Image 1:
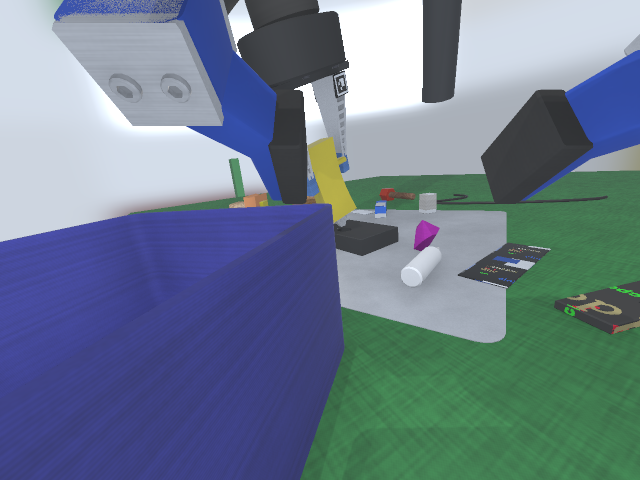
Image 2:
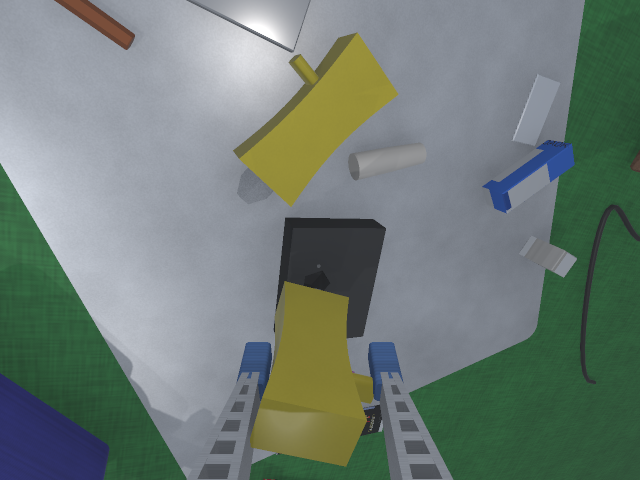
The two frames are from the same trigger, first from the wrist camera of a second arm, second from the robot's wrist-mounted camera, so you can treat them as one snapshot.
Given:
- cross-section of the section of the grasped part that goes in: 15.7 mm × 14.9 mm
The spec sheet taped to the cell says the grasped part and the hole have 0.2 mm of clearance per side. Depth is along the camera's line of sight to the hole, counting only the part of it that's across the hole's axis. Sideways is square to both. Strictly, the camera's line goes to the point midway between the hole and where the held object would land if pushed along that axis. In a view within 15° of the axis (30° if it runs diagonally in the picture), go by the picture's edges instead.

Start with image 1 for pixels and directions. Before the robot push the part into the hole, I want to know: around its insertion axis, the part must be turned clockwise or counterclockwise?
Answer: Counterclockwise
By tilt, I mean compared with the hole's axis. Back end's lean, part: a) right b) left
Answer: b
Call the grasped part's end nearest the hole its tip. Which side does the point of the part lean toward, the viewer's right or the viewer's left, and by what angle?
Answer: The viewer's right, 14°
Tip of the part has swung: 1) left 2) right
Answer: 2
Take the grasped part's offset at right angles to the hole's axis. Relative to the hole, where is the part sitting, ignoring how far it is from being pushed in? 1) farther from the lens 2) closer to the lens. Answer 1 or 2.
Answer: 2
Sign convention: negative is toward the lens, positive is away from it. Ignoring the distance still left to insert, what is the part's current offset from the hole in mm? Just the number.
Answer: -4.4
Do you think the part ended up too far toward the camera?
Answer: Yes
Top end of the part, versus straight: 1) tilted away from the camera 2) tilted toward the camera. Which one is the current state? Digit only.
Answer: 2
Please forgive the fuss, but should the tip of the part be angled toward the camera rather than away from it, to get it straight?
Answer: Yes
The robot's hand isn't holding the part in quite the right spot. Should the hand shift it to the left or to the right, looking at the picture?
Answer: It should shift it to the right.
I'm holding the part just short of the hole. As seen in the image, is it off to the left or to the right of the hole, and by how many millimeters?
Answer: To the left, 1.7 mm
